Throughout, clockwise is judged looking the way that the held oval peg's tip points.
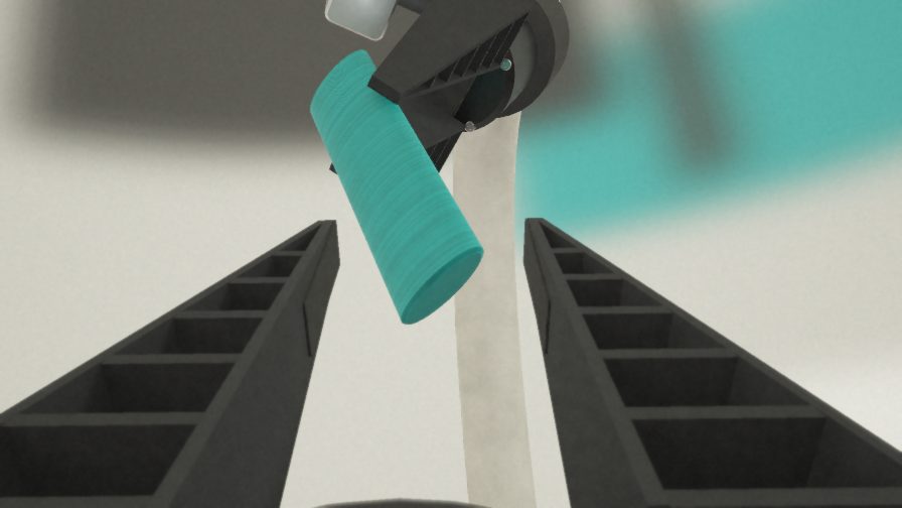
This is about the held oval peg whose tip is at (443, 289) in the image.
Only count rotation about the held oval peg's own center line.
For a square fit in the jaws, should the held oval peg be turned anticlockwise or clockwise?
Clockwise
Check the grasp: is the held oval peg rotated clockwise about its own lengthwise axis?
No
